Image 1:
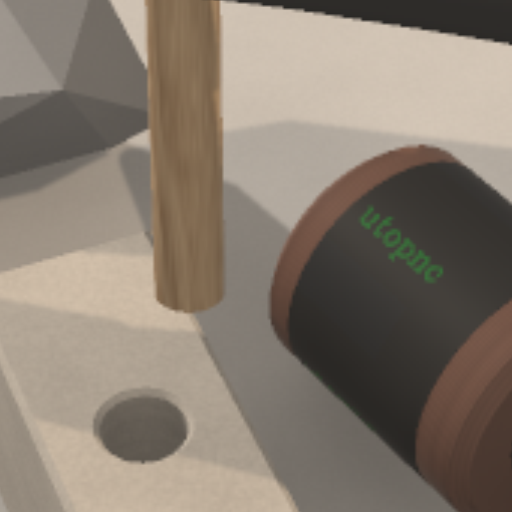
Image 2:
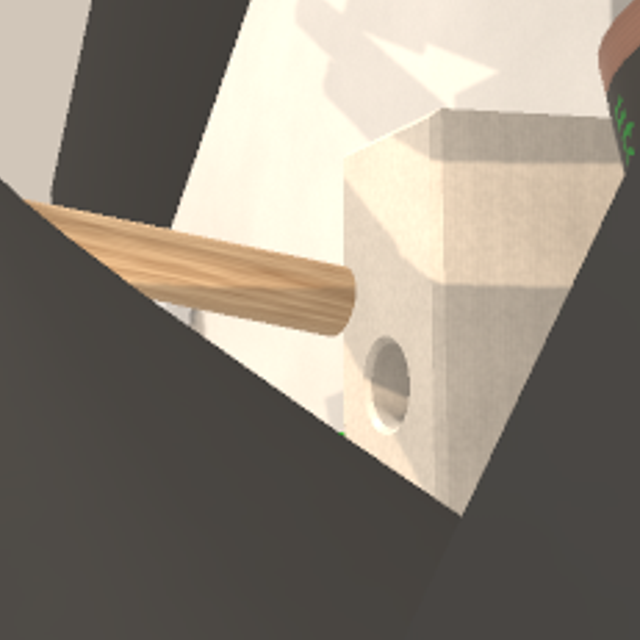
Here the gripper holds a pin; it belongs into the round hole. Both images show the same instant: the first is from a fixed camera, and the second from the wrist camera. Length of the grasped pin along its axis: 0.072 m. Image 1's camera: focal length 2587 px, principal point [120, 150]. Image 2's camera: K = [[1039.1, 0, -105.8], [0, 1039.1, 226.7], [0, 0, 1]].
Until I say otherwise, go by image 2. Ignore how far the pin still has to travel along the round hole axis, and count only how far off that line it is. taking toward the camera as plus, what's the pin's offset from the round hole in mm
+9.6 mm
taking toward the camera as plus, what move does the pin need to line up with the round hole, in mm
-9.6 mm
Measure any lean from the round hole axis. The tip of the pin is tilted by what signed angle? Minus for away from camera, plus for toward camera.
-4°
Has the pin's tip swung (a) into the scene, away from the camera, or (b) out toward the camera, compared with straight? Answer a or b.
a
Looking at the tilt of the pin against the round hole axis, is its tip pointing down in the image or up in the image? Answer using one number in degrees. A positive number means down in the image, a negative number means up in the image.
8
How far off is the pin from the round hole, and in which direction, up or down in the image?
10.1 mm up
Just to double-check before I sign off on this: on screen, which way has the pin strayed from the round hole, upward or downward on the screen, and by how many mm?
Upward, 10.1 mm
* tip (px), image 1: [189, 291]
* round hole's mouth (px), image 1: [143, 425]
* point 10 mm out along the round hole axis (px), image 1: [139, 369]
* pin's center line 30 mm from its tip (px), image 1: [184, 86]
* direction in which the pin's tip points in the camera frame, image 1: [0.03, 0.84, 0.54]
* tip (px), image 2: [336, 301]
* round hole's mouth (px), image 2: [385, 385]
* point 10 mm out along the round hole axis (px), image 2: [308, 380]
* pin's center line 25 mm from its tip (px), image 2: [136, 259]
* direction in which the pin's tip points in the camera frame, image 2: [0.98, 0.20, 0.05]
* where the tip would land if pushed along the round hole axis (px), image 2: [424, 306]
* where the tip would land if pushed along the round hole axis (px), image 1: [192, 350]
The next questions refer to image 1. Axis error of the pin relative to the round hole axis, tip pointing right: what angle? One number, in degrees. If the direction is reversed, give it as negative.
-1
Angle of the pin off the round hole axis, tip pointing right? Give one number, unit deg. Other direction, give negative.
-1
